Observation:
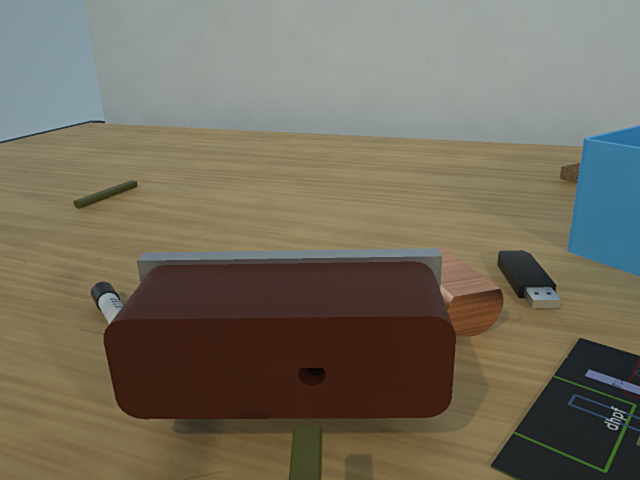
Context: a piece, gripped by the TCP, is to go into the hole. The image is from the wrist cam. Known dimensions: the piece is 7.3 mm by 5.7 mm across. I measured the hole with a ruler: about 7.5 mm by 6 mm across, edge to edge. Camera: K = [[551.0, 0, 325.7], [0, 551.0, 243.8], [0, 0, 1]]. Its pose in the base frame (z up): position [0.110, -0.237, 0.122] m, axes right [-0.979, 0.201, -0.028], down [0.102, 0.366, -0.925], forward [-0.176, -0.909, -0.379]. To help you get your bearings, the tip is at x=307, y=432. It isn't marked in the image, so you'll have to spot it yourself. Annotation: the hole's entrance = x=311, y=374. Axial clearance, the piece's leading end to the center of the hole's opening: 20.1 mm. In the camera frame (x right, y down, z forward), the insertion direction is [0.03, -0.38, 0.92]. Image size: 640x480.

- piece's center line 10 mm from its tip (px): x=306, y=463
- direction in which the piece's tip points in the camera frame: [0.01, -0.40, 0.92]
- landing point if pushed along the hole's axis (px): x=312, y=381
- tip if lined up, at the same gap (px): x=307, y=424

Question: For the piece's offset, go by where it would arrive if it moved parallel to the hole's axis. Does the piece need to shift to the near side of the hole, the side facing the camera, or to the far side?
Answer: near

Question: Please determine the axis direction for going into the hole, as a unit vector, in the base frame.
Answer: [-0.23, -0.97, 0.00]

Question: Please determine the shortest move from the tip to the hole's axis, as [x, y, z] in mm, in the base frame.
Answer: [-0.1, 0.0, 2.4]

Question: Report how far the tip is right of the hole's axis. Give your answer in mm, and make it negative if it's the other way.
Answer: 0

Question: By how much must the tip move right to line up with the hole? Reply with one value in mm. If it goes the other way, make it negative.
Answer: 0
